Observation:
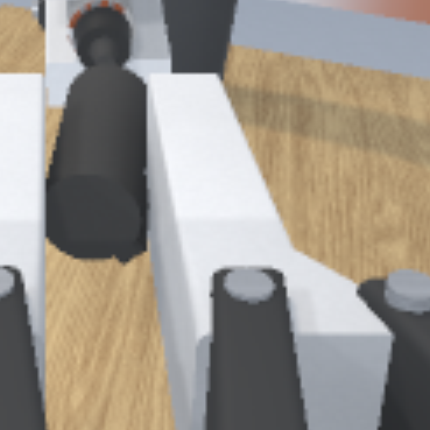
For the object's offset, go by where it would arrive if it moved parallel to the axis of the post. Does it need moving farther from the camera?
No.
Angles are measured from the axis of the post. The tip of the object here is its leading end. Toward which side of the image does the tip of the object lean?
Right
